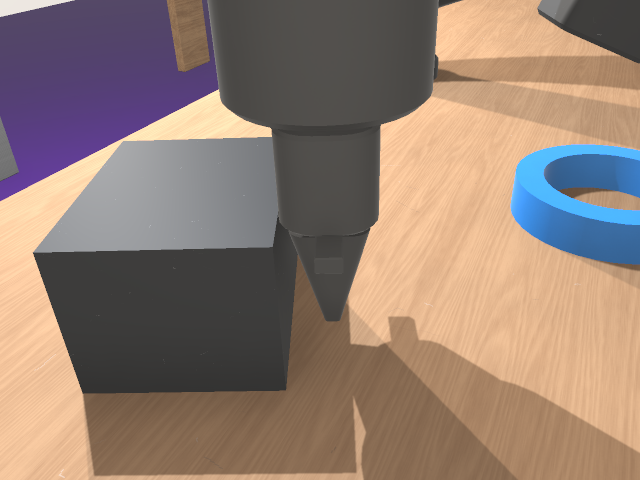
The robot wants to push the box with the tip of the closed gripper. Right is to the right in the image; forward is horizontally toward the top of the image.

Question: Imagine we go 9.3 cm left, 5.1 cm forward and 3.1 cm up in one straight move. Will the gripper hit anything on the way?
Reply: Yes
